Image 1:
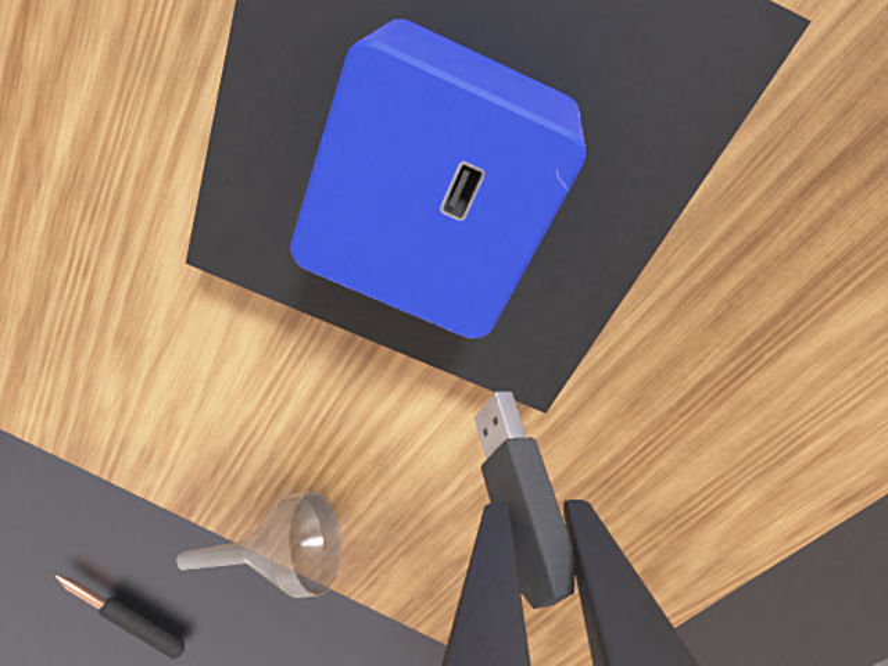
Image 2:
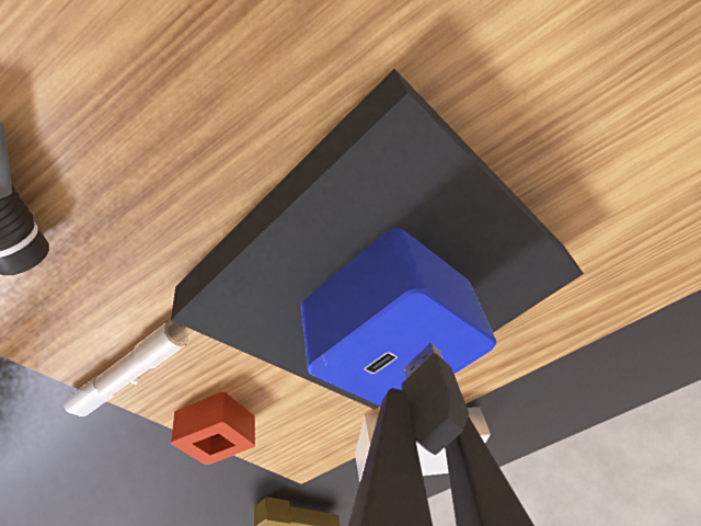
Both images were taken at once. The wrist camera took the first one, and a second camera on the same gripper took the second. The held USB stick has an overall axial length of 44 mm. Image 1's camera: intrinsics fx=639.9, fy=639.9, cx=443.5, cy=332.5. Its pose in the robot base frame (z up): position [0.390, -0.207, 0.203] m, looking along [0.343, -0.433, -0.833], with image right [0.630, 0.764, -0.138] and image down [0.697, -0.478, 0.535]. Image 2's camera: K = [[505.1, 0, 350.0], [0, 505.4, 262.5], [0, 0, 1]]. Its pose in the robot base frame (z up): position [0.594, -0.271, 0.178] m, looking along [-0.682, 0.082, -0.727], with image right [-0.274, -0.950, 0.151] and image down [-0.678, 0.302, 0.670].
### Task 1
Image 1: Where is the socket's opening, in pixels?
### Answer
(462, 191)

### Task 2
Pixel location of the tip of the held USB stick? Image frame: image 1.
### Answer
(492, 404)

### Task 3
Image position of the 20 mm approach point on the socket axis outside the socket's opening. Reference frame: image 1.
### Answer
(451, 224)

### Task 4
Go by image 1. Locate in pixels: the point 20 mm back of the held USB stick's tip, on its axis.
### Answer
(517, 485)

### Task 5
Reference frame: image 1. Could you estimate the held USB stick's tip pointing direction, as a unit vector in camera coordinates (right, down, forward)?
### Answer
[-0.23, -0.81, 0.53]

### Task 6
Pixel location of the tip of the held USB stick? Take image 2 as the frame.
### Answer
(422, 359)

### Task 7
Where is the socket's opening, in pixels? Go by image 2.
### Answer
(380, 363)

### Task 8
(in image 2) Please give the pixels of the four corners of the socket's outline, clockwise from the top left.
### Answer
(365, 368), (387, 352), (396, 357), (373, 373)

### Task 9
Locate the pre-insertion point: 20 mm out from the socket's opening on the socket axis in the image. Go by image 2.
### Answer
(390, 405)

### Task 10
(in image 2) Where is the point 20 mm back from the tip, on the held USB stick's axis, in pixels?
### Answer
(429, 388)

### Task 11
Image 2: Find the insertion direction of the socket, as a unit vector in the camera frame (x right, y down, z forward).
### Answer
[-0.15, -0.67, 0.73]

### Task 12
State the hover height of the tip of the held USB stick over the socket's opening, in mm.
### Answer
29.7 mm

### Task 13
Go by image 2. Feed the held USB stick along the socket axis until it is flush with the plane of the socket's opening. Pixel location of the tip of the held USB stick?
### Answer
(400, 292)

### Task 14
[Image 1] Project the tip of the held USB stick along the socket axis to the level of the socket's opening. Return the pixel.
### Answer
(500, 335)

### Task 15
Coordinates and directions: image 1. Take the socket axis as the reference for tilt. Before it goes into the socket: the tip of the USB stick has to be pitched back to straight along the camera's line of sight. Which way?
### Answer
Away from the lens

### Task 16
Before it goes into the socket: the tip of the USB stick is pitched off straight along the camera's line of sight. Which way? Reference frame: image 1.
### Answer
Toward the lens

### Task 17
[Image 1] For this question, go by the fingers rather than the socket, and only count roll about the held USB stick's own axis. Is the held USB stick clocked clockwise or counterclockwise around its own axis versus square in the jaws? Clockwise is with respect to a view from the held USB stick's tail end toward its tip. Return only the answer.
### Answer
Clockwise

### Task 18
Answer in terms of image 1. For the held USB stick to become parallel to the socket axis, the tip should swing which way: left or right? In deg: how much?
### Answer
Right, 24°

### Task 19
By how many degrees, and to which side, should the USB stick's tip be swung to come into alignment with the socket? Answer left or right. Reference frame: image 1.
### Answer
24 degrees, right

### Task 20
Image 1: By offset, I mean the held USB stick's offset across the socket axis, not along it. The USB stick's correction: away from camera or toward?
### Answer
Toward the camera.

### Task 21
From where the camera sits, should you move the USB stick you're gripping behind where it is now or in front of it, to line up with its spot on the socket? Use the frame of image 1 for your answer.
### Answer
In front

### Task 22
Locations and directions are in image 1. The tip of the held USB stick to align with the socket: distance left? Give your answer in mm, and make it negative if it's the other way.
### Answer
16.5

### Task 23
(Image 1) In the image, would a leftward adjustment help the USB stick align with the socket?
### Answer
Yes
